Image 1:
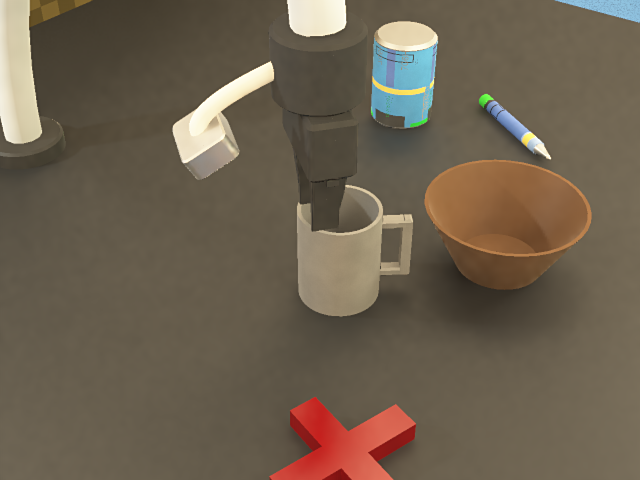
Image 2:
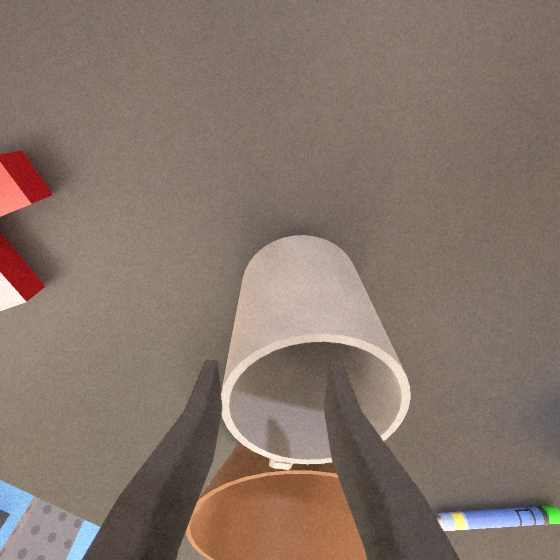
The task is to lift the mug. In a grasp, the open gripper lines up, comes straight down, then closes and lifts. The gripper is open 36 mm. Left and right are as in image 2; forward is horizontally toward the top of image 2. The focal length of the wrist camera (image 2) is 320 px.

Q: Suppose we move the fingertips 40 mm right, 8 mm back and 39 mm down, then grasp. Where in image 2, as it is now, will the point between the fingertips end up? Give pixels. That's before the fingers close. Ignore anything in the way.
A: [361, 332]

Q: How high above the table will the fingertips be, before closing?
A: 66 mm

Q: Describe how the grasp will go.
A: It's held firmly, and lifts cleanly.
